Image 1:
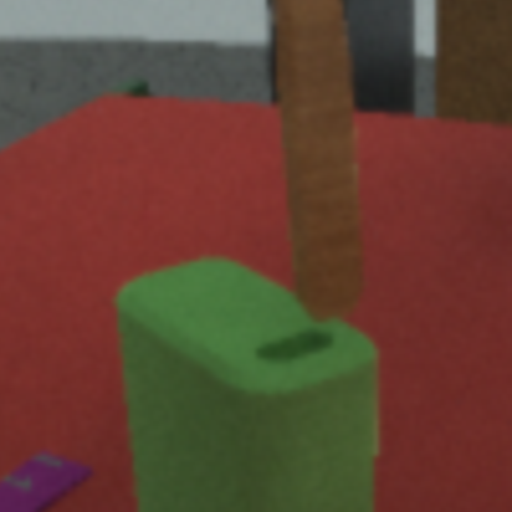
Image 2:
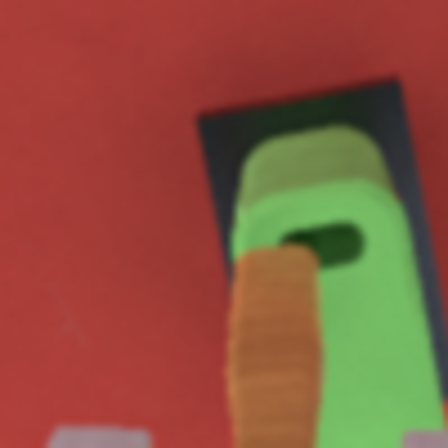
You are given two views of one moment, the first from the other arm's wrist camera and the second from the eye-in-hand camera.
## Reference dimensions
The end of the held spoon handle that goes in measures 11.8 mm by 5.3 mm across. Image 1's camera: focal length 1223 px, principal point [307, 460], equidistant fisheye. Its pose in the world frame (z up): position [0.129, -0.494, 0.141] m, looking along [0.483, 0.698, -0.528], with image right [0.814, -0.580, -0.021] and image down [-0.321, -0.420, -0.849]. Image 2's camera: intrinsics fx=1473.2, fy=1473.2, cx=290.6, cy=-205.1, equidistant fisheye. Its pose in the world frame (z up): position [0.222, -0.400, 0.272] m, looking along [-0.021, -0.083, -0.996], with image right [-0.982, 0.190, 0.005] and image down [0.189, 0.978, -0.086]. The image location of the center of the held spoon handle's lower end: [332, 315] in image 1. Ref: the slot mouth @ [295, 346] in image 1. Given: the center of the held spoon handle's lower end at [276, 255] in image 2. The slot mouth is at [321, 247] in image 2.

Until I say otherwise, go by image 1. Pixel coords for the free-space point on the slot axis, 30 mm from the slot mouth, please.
[290, 164]
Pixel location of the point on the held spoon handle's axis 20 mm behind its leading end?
[323, 192]
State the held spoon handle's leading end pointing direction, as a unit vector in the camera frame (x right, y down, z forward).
[0.08, 0.90, 0.43]
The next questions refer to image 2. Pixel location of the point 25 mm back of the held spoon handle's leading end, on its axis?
[276, 320]
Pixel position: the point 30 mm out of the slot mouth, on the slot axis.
[327, 297]
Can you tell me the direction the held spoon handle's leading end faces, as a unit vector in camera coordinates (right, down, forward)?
[-0.01, -0.04, 1.00]
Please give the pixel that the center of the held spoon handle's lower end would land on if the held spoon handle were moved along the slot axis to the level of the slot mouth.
[276, 250]
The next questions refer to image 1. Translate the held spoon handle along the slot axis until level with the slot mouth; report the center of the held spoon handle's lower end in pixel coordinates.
[332, 336]
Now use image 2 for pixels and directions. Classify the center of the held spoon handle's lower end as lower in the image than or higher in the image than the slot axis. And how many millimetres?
0.4 mm lower
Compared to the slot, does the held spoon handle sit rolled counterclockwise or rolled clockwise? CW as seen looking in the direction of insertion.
clockwise
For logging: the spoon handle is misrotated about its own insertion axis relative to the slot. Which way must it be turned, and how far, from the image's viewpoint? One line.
counterclockwise 7 degrees
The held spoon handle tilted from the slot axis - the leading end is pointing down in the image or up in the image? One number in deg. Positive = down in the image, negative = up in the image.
-7
